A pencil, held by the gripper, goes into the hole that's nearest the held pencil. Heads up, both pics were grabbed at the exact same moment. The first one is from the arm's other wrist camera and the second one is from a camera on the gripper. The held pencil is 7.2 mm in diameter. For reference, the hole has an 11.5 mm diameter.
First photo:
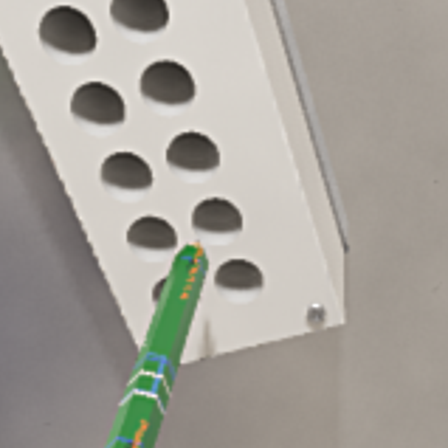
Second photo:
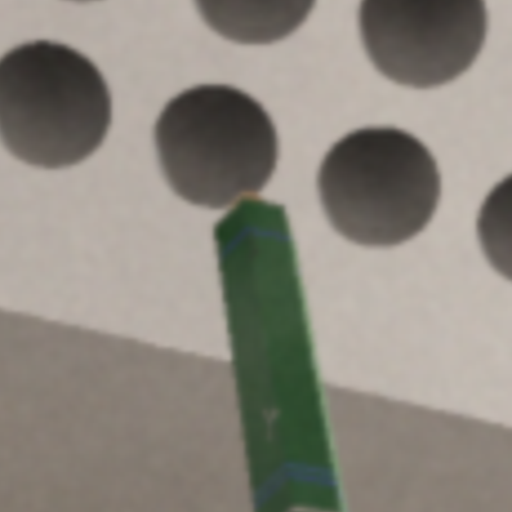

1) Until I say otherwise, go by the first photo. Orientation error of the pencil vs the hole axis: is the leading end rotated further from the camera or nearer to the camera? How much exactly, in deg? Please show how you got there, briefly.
If it were straight, the pencil would be seen about 28° from end-on
It's seen about 25° from end-on
Its rear end leans 28 - 25 = 3° nearer to the camera, so its leading end points further from the camera
So: 3° further
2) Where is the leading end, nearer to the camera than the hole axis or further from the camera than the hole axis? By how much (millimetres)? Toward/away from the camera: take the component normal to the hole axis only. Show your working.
The first photo: leading end at (198, 242), hole at (216, 222)
The second photo: leading end at (247, 192), hole at (215, 147)
Let g be the gap along the axis, d the offset away from the first photo's camera, and s the offset to the right in the first photo
s ≈ -3.2 mm
In the first photo it looks 4.8 mm out along the axis: 0.45 g + 0.89 d + 0.01 s = 4.8
In the second photo it looks 3.5 mm out along the axis: 0.39 g - 0.58 d + 0.72 s = 3.5
Solving: g = 13.1 mm, d = -1.2 mm
So: 1.2 mm nearer
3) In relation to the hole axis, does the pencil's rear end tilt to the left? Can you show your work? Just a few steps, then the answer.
Leading end at (198, 242)
50 mm back along its center line: (158, 360)
If it were straight, that would be at (172, 377)
The difference has a component of 16.0 px to the left
At about 5.77 px/mm, that's 16.0 / 5.77 = 2.8 mm
Its rear end leans asin(2.8 / 50) = 3° that way, so its leading end points to the right
So: yes
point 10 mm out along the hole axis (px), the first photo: (213, 243)
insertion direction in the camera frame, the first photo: [0.04, -0.65, 0.76]
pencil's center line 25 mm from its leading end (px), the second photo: (269, 325)
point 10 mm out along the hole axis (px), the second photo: (213, 194)
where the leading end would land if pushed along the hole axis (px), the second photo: (248, 130)
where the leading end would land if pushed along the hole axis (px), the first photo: (203, 214)
